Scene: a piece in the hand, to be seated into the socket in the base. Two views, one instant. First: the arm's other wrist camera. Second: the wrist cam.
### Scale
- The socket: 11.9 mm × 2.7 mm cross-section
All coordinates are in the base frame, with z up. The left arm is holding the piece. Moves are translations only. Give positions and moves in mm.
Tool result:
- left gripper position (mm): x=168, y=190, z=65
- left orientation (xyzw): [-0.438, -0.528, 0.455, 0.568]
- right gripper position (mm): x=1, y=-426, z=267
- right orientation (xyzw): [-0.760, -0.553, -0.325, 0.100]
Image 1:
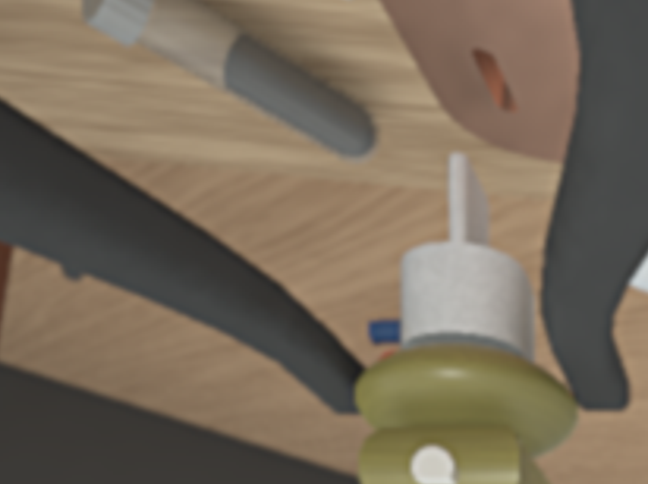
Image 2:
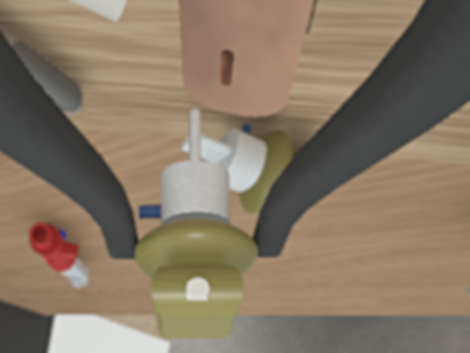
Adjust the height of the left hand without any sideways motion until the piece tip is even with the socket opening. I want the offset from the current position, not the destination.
x=0, y=0, z=-7
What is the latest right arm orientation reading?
[-0.760, -0.553, -0.325, 0.100]
